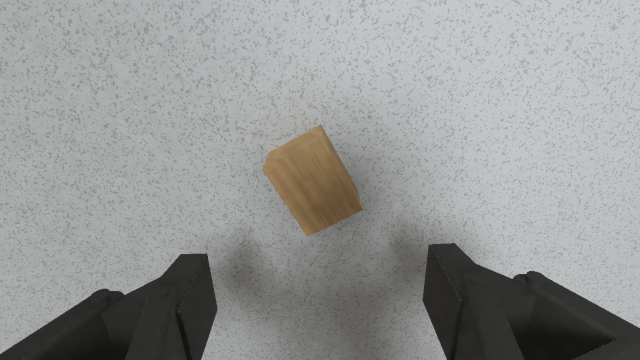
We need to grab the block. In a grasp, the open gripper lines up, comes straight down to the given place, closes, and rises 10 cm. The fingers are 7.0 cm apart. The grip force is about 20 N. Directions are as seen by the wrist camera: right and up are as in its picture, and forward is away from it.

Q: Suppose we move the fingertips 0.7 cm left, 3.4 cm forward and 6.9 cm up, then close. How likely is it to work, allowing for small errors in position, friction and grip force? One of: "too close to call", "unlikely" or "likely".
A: unlikely
